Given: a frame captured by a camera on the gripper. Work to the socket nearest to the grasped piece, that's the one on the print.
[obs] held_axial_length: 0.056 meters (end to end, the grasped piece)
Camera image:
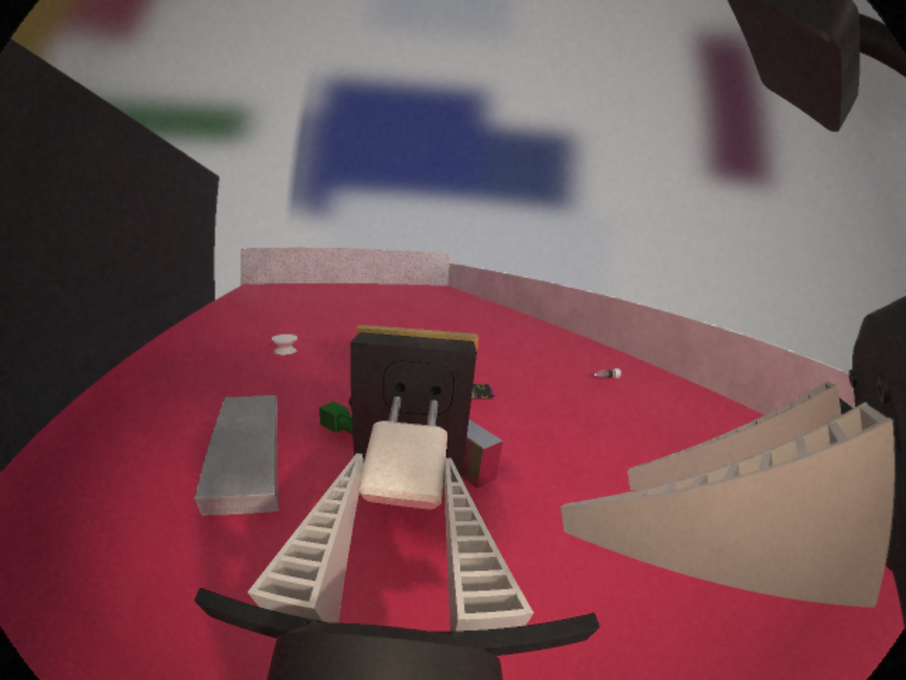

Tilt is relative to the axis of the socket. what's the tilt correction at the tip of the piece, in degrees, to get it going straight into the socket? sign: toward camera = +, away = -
-26°

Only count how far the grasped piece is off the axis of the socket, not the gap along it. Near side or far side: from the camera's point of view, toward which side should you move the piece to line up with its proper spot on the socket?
Near side
